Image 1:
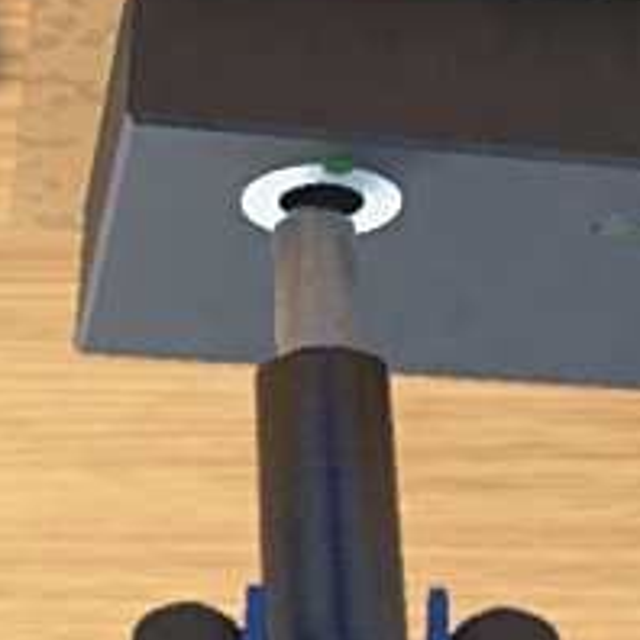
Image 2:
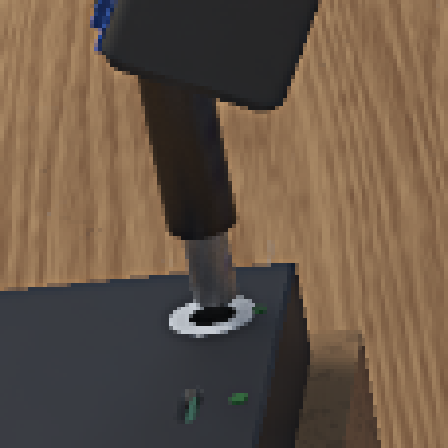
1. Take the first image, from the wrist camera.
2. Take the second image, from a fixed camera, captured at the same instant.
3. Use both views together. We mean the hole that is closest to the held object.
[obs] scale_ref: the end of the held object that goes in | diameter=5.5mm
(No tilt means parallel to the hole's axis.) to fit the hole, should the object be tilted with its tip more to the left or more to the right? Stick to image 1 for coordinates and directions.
right
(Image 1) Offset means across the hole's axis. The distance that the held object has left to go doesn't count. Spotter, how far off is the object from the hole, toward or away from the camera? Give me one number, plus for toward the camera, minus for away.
+1 mm
